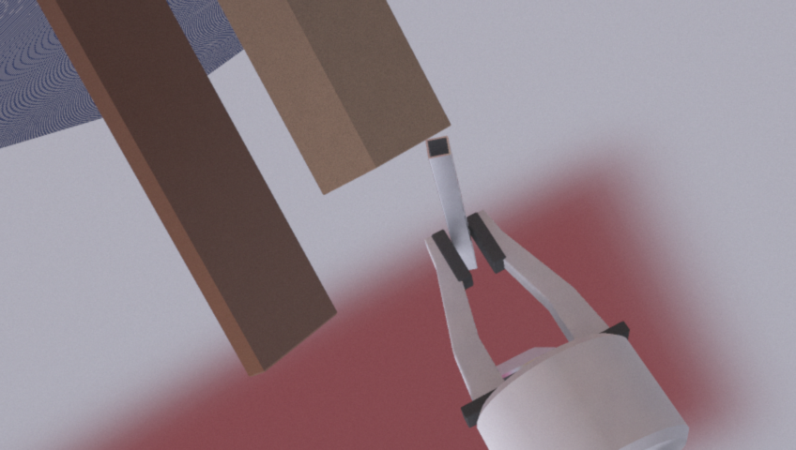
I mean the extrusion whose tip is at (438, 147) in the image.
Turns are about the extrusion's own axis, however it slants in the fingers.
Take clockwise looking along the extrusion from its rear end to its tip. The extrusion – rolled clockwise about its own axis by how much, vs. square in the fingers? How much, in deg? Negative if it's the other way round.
-19
